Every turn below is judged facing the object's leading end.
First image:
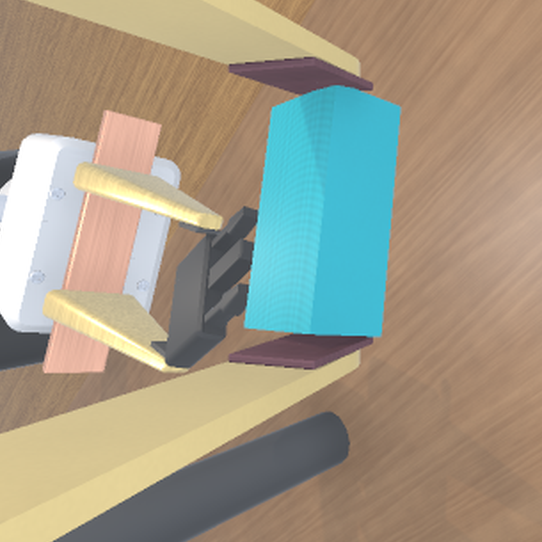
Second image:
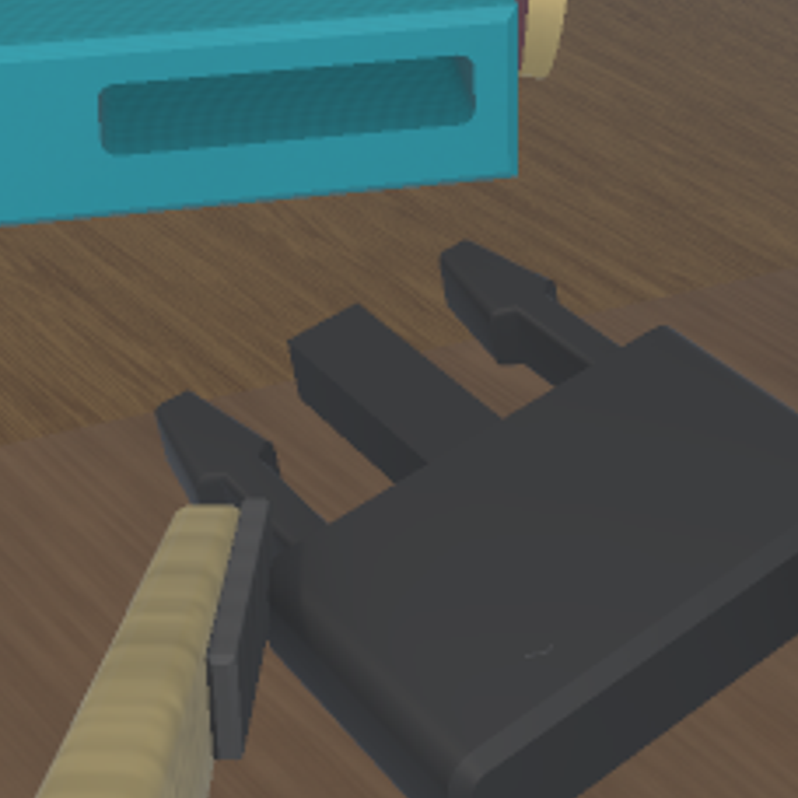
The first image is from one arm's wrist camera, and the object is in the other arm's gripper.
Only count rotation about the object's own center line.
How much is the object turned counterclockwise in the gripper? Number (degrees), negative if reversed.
-9
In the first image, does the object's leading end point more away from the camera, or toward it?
toward
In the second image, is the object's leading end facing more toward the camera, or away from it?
away
